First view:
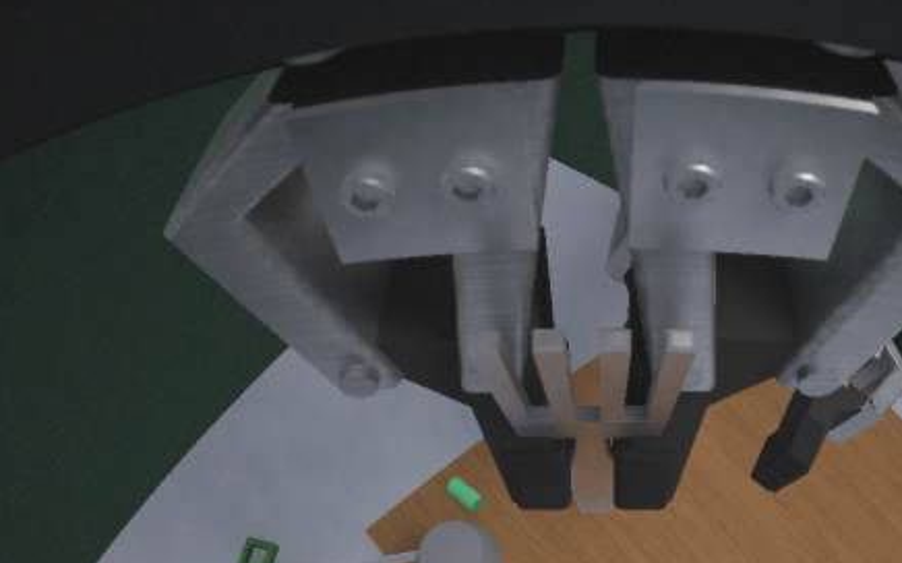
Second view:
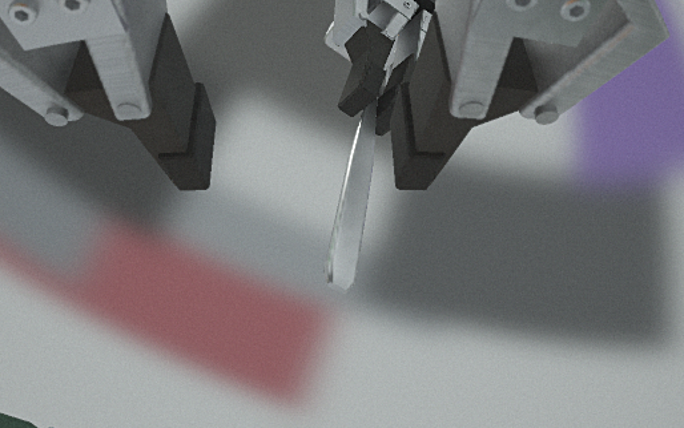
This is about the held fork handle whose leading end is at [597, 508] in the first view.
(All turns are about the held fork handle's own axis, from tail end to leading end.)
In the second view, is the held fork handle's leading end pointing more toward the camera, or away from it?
Toward
